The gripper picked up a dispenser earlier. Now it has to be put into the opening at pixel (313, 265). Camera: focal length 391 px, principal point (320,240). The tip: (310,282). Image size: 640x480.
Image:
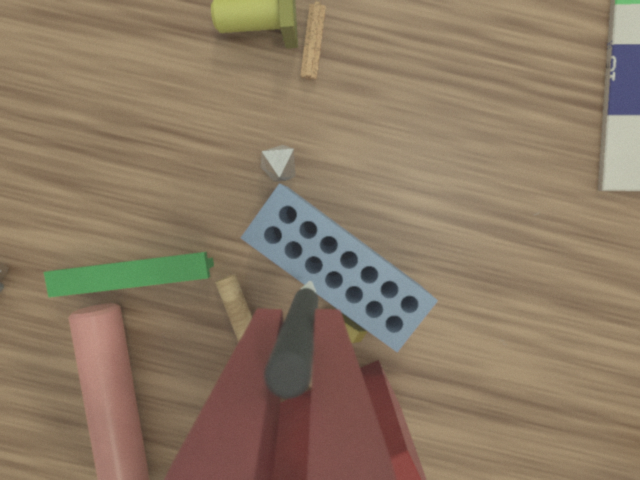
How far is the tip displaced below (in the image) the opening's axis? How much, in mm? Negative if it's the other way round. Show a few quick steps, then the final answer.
Tip at (310,282), opening at (313,265)
Gap along the axis ≈ 19.3 mm
Pushed straight in, it lands at (312,274)
Its miss has a component of 9.9 px toward the bottom of the picture
Scale that way ≈ 1.99 px/mm
Offset = 9.9 / 1.99 = 5.0 mm
Final answer: +5.0

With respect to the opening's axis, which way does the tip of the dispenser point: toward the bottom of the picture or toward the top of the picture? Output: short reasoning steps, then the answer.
Tip at (310,282)
50 mm back along its center line: (304,308)
If it were straight, that would be at (302,313)
The difference has a component of 5.1 px toward the top of the picture
At about 3.05 px/mm, that's 5.1 / 3.05 = 1.7 mm
Its back end leans asin(1.7 / 50) = 2° that way, so its tip points toward the bottom of the picture
Final answer: down
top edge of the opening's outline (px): (313,256)
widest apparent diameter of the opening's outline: 18 px
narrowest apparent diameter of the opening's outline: 18 px
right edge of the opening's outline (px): (322,265)
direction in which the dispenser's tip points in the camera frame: [0.02, -0.06, 1.00]
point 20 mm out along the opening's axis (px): (312,272)
